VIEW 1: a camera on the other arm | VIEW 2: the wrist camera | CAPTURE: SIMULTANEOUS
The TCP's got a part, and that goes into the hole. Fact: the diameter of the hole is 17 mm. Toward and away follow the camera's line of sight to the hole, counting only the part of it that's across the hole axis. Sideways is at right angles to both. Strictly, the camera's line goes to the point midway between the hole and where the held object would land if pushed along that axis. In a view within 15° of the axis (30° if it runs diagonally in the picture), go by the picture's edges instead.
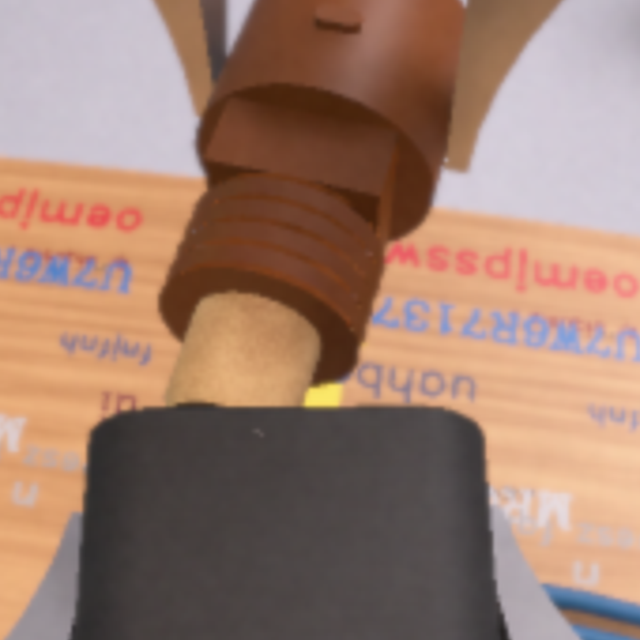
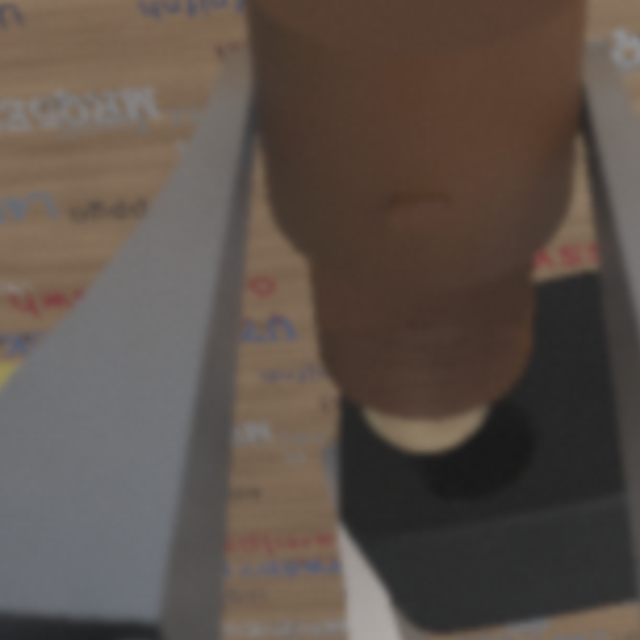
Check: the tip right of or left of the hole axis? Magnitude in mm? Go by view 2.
3.4 mm left
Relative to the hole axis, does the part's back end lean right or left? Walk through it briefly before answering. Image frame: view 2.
Tip at (425, 407)
50 mm back along its center line: (418, 122)
If it were straight, that would be at (295, 141)
The difference has a component of 119.5 px right
At about 9.24 px/mm, that's 119.5 / 9.24 = 12.9 mm
Its back end leans asin(12.9 / 50) = 15° that way, so its tip points left
Final answer: right
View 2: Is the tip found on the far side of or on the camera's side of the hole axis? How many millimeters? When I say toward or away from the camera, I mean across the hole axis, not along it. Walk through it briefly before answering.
View 2: tip at (425, 407), hole at (472, 445)
View 1: tip at (223, 432), hole at (263, 454)
Let g be the gap along the axis, d the offset away from view 2's camera, and s the offset to the right in view 2
s ≈ -3.4 mm
In view 2 it looks 7.3 mm out along the axis: 0.6 g + 0.8 d + 0.01 s = 7.3
In view 1 it looks 2.6 mm out along the axis: 0.91 g - 0.4 d - 0.12 s = 2.6
Solving: g = 4.8 mm, d = 5.5 mm
Final answer: 5.5 mm to the far side
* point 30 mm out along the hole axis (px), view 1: (265, 241)
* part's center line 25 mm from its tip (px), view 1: (279, 267)
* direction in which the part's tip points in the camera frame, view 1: [-0.25, 0.85, -0.47]
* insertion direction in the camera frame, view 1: [0.02, 0.88, -0.47]
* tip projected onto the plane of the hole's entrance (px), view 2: (435, 427)
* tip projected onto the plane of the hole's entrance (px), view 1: (222, 468)
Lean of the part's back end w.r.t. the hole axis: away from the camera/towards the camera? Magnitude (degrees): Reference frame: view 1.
0°
